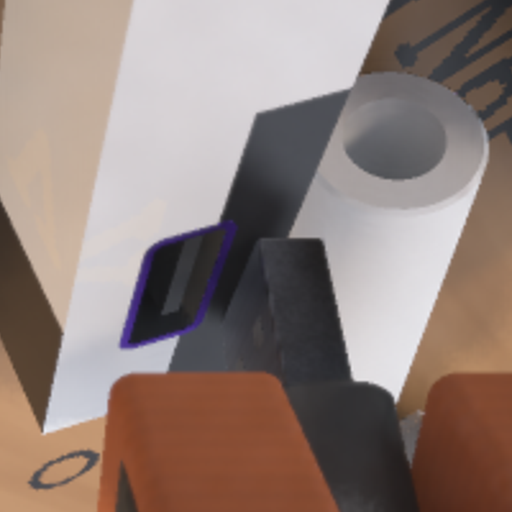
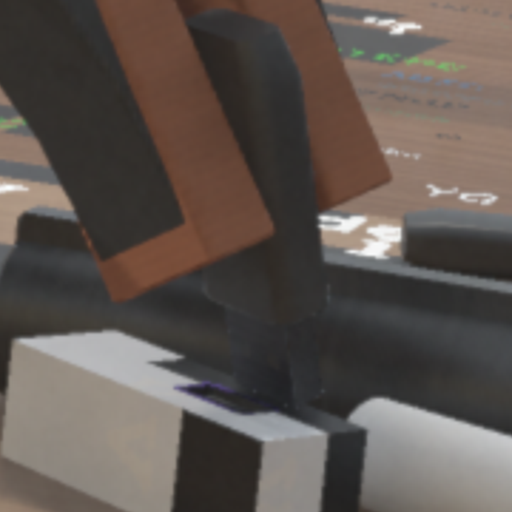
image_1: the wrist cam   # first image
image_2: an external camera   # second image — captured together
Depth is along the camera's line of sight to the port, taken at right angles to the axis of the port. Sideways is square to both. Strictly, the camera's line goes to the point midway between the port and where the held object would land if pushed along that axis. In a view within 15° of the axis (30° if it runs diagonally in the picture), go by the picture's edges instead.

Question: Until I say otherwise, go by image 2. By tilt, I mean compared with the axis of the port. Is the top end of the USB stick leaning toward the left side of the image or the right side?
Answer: Left side

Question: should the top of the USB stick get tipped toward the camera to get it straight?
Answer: no

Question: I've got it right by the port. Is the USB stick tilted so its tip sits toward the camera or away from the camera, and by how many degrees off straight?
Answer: Tip away from the camera, 13°

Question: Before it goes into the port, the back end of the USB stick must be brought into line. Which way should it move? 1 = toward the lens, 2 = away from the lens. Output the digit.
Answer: 2

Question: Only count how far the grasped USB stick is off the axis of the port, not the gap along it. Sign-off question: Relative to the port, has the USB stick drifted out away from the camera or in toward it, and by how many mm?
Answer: Out away from the camera, 3.7 mm

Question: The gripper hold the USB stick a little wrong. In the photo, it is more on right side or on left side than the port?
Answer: Right side
